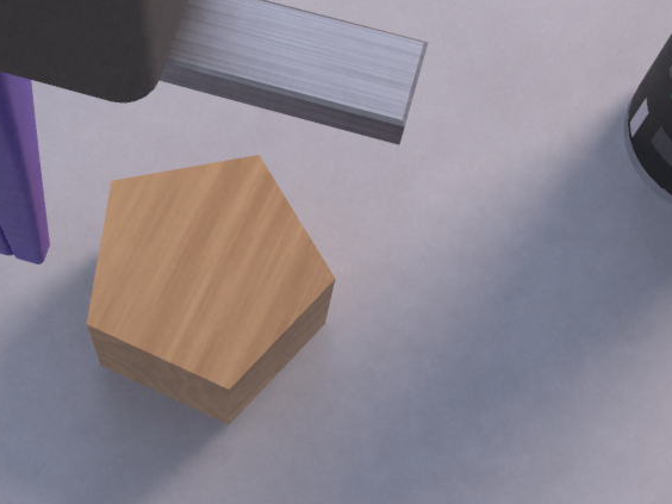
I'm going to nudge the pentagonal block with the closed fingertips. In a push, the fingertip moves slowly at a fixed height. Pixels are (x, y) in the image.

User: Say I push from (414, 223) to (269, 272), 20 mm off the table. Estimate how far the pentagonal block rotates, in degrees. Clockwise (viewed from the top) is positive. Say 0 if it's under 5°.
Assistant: 0
